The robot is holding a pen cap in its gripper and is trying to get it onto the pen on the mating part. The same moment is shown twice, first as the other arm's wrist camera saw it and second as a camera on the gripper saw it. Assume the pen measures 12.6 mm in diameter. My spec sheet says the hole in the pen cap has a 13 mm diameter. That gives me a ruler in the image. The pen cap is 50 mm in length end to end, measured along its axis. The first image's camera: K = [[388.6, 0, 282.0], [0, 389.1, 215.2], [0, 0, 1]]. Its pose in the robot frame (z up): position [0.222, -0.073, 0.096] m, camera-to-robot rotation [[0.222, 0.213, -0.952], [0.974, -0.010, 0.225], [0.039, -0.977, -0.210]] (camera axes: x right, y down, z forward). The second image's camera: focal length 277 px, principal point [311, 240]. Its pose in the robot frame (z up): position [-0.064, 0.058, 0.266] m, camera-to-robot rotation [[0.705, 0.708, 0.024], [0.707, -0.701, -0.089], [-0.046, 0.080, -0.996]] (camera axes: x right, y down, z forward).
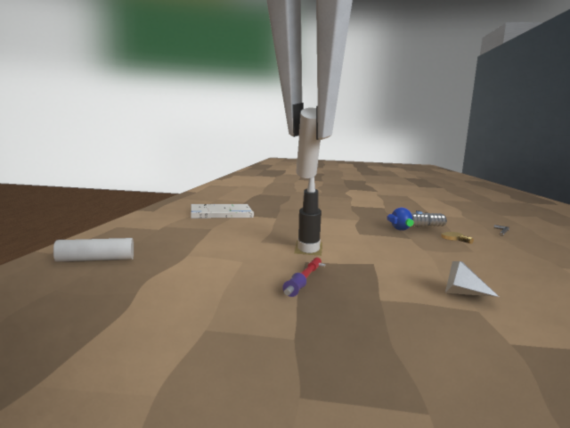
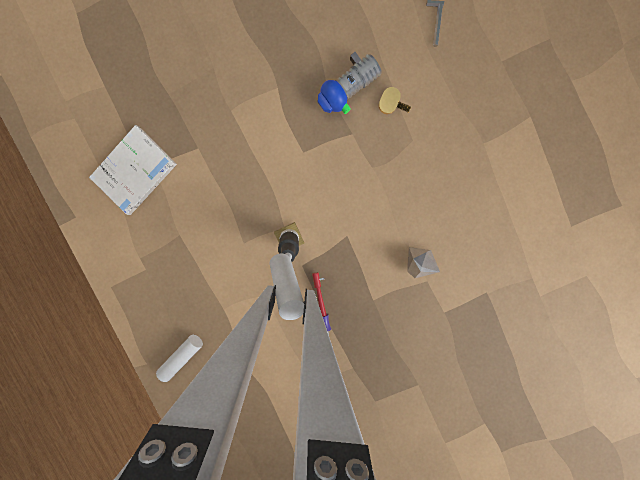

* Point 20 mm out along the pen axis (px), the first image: [312, 151]
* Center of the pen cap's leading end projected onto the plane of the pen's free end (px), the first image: [306, 175]
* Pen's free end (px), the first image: [311, 177]
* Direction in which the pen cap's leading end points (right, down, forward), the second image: [-0.24, -0.50, 0.83]
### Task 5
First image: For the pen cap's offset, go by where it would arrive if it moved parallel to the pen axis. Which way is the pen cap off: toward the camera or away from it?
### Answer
Away from the camera, 3.0 mm.
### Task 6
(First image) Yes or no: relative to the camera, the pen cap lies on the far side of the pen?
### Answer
Yes
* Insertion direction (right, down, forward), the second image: [-0.05, -0.29, 0.95]
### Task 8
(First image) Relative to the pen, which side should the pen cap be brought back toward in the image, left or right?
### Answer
Right
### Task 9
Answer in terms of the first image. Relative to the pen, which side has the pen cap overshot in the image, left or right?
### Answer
Left
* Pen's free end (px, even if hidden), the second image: [287, 261]
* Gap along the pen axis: 2.8 mm
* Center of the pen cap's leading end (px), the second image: [280, 262]
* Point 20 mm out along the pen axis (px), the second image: [286, 272]
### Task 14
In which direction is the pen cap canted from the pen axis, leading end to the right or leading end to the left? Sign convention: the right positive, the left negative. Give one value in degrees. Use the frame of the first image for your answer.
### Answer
-3
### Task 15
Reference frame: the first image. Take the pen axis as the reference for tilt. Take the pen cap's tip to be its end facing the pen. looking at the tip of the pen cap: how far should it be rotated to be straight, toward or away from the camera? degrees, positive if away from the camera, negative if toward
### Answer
-17°
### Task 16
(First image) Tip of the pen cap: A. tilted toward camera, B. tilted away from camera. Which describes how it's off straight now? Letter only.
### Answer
B
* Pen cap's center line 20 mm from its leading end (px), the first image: [308, 150]
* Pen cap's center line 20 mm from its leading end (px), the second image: [284, 279]
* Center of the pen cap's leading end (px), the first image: [306, 172]
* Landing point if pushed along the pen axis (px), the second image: [280, 261]
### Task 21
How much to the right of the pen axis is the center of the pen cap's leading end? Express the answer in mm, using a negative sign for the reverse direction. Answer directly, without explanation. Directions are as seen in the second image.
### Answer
-5.2
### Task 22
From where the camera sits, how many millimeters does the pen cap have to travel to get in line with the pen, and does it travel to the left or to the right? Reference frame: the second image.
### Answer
5.2 mm, to the right
